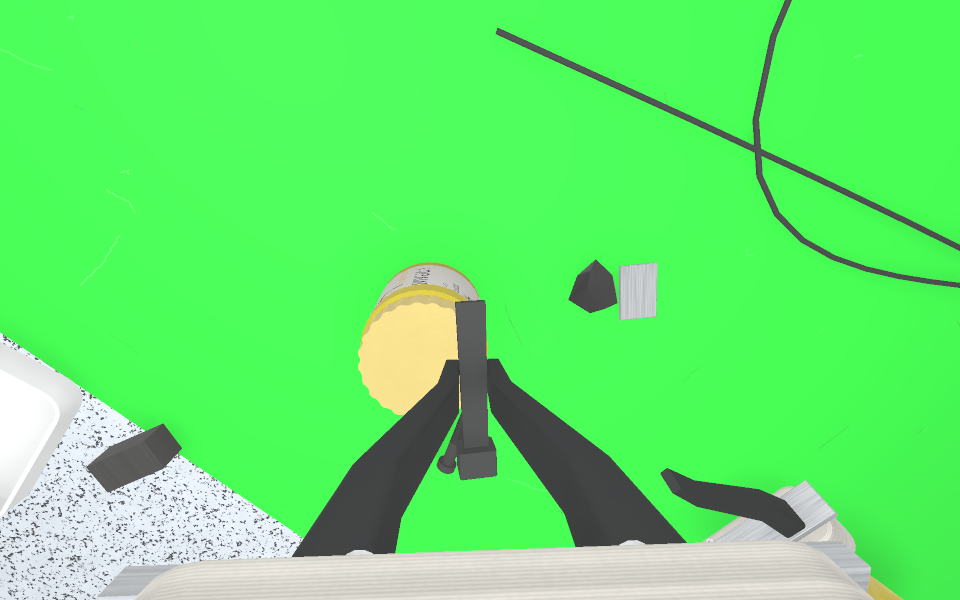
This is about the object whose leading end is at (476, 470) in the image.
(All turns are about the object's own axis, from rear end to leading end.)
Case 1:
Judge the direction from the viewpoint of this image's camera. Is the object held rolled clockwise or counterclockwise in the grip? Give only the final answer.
Counterclockwise
